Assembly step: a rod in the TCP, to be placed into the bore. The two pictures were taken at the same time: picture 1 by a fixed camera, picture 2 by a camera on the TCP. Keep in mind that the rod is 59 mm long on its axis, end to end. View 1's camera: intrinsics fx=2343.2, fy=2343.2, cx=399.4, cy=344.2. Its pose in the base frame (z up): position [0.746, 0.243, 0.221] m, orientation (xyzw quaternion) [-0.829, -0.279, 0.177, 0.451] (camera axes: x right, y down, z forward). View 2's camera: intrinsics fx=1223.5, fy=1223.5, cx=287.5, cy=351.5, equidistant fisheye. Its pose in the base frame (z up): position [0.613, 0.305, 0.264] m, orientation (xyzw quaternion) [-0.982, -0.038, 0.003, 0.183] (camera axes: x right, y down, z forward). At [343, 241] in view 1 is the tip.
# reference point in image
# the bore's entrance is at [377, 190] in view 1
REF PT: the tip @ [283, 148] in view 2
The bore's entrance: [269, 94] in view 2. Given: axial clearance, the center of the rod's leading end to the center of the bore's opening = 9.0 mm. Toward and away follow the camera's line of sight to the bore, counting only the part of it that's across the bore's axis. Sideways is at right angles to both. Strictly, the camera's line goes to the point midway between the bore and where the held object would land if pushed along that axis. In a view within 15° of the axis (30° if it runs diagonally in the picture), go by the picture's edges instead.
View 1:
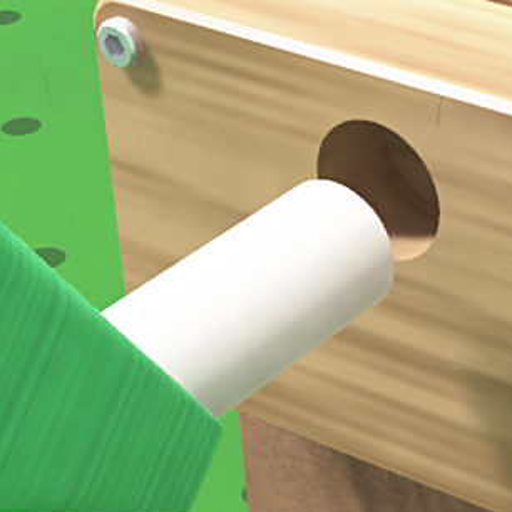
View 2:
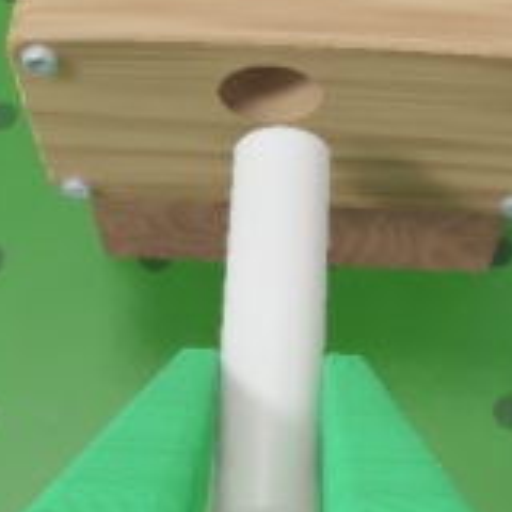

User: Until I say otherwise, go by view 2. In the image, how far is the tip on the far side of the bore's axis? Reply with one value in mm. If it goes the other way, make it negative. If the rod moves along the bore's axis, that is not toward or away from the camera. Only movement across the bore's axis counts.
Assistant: 1
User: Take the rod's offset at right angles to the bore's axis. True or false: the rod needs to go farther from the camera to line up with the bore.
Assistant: False
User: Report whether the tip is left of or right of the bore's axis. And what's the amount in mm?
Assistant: 2 mm right
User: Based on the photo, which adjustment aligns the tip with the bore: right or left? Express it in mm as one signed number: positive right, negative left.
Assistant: -2
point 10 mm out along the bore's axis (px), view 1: [318, 229]
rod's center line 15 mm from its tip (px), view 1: [250, 304]
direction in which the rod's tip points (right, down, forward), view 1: [0.60, -0.45, 0.67]
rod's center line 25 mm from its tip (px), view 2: [275, 297]
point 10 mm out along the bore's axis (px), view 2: [266, 149]
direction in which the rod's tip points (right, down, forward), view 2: [0.04, -0.93, 0.36]
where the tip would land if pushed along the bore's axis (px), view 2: [285, 98]
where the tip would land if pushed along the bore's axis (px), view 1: [396, 205]
